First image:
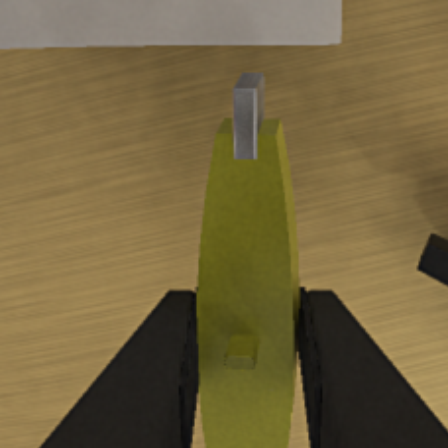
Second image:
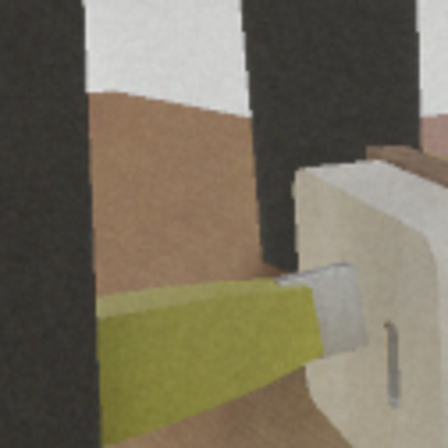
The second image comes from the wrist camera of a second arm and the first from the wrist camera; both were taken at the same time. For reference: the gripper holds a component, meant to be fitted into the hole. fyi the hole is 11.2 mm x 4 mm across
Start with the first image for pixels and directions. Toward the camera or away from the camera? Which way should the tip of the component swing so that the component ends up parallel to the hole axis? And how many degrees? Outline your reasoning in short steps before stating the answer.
Tip at (248,80)
50 mm back along its center line: (250,400)
If it were straight, that would be at (249,417)
The difference has a component of 15.2 px away from the camera
At about 3.26 px/mm, that's 15.2 / 3.26 = 4.7 mm
Its tail end leans asin(4.7 / 50) = 5° that way, so its tip points toward the camera
Answer: Away, 5°
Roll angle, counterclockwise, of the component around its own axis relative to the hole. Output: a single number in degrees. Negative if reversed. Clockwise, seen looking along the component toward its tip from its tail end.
6
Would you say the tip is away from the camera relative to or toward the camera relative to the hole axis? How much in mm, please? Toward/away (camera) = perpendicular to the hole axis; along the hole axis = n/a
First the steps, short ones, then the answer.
The first image: tip at (248,80), hole at (224,34)
The second image: tip at (358,303), hole at (392,366)
Let g be the gap along the axis, d the offset away from the first image's camera, and s the offset to the right in the first image
s ≈ 3.3 mm
In the first image it looks 6.1 mm out along the axis: 1.0 g - 0.07 d = 6.1
In the second image it looks -8.0 mm across the axis (down is positive): 0.92 d + 0.39 s = -8.0
Solving: g = 5.4 mm, d = -10.1 mm
Answer: Toward, 10.1 mm
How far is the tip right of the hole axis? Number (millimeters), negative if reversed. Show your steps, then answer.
Tip at (248,80), hole at (224,34)
Gap along the axis ≈ 5.4 mm
Pushed straight in, it lands at (248,39)
Its miss has a component of 24.4 px right
Scale that way ≈ 7.34 px/mm
Offset = 24.4 / 7.34 = 3.3 mm
Answer: 3.3
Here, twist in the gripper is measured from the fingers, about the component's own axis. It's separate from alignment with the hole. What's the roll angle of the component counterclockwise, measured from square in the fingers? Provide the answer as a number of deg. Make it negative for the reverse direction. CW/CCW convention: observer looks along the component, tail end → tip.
6
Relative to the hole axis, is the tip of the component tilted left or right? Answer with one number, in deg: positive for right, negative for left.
0
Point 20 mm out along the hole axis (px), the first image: (225,170)
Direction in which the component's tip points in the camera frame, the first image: [0.00, -0.95, -0.32]
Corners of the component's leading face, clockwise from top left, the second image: (347,262), (355,265), (369,344), (361,339)
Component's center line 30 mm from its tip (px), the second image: (104,367)
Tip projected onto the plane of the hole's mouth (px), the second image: (400,296)
